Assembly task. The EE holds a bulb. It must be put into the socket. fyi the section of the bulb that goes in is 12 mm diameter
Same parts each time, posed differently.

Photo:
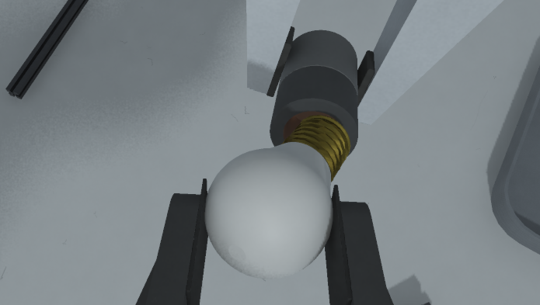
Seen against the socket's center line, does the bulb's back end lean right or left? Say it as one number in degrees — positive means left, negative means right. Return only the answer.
19
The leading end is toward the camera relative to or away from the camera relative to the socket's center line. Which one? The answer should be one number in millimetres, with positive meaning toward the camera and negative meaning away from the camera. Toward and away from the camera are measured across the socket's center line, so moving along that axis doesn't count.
1.2
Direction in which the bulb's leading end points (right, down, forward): [0.47, -0.45, 0.76]
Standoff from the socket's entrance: 2.4 mm

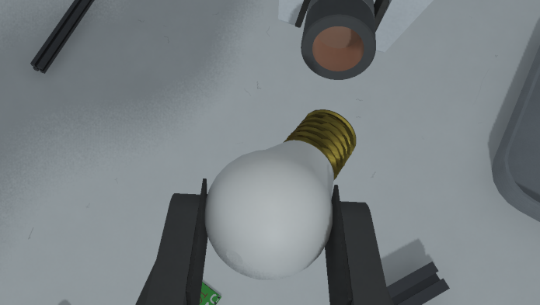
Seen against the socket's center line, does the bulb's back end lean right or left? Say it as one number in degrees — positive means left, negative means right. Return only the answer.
21
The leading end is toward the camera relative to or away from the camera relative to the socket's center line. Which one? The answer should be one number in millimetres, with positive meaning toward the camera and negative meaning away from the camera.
-1.4
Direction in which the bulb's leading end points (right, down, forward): [0.51, -0.51, 0.70]
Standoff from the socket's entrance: 31.9 mm

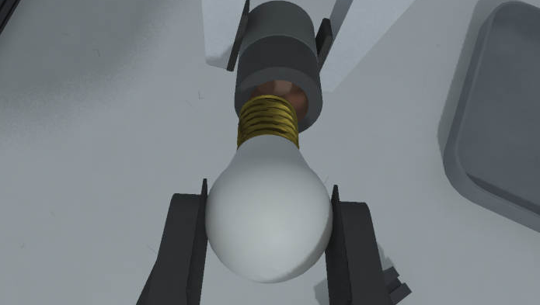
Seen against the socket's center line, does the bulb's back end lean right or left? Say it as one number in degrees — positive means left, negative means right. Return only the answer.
-1
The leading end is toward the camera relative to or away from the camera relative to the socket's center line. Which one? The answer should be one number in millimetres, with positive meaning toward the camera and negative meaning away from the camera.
0.1
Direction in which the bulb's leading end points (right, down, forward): [0.02, -0.67, 0.75]
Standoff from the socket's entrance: 3.5 mm

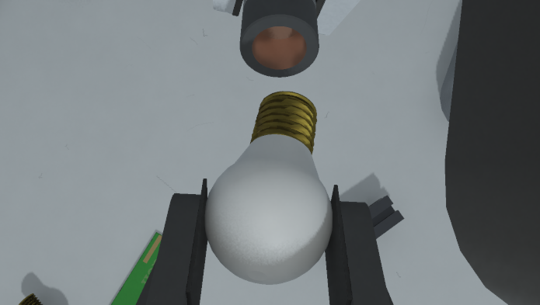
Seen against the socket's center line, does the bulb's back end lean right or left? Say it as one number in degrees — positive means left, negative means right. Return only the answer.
8
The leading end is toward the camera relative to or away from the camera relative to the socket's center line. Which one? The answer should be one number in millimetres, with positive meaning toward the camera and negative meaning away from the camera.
1.5
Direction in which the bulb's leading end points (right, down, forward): [0.18, -0.71, 0.68]
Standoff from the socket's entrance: 21.9 mm
